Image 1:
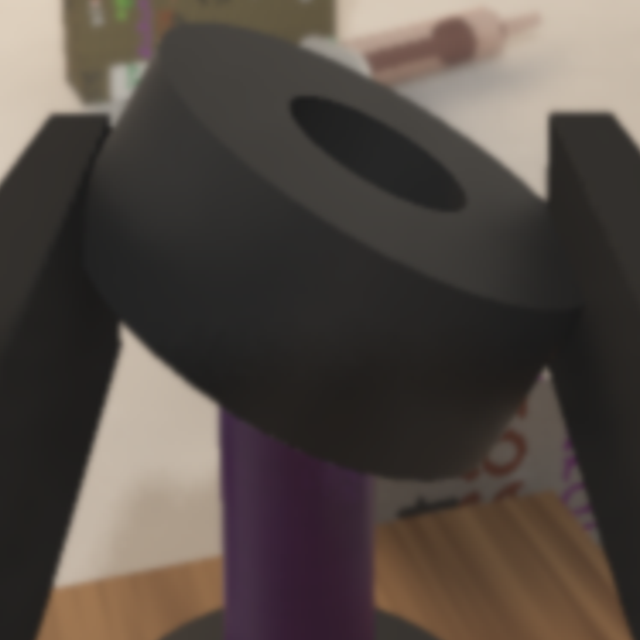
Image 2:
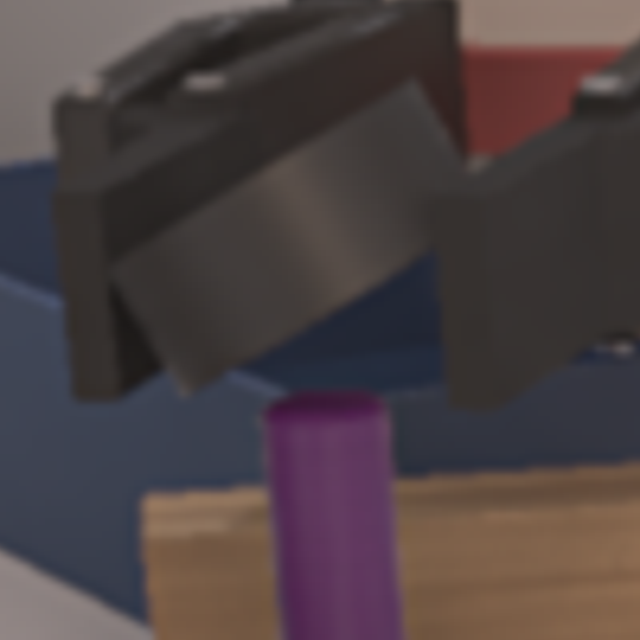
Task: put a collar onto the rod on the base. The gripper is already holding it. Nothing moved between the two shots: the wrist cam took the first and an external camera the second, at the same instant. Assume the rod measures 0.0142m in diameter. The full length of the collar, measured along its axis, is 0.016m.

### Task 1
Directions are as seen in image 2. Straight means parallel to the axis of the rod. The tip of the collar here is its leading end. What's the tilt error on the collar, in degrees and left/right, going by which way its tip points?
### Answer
27.3° right
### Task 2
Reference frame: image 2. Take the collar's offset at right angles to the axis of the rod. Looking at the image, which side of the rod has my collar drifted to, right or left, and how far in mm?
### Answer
Right, 2 mm
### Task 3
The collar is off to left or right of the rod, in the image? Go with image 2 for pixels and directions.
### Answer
Right
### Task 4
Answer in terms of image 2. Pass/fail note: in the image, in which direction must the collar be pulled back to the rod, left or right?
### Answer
Left
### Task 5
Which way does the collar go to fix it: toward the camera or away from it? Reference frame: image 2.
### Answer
Toward the camera, 5 mm.
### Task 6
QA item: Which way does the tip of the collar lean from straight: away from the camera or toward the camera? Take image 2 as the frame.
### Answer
The tip leans 10.1° toward the camera.
